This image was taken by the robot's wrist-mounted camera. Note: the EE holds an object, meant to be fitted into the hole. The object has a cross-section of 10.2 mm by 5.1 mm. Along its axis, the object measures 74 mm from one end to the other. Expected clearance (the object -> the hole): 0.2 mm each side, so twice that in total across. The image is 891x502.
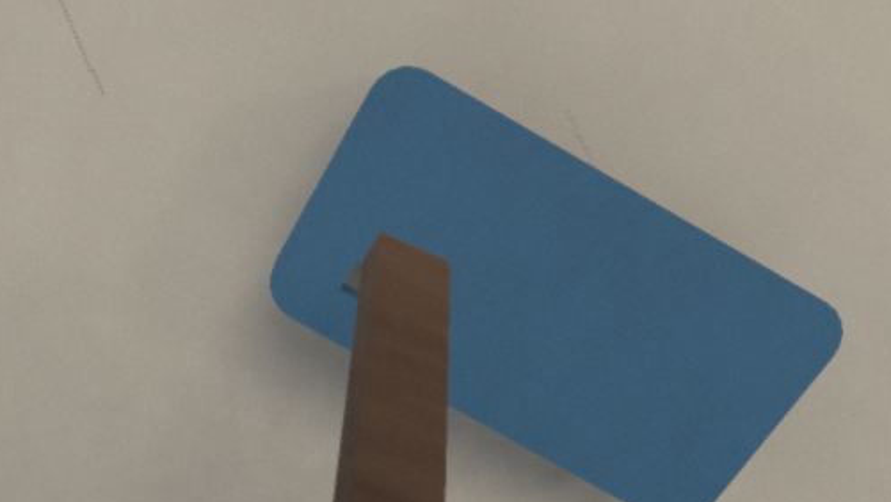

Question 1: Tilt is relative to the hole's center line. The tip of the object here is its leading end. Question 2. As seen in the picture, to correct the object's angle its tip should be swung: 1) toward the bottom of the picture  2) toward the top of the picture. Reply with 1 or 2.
1
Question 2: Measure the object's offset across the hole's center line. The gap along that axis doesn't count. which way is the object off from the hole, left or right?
right
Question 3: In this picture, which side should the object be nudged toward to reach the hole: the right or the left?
It should be nudged toward the left.
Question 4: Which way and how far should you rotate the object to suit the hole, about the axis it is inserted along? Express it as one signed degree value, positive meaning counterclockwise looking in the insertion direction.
-3°
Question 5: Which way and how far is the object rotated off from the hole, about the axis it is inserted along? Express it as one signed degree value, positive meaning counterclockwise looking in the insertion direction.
+3°
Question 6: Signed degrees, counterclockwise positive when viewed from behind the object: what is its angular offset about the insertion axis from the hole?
+3
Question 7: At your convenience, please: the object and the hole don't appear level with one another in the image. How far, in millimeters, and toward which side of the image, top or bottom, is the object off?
Toward the top, 10.7 mm
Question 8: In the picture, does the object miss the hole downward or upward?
It misses upward in the picture.
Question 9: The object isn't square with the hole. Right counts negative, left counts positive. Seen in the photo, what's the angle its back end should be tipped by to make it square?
-3°
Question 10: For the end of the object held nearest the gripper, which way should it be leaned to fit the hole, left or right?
right
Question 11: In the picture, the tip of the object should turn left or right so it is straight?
left
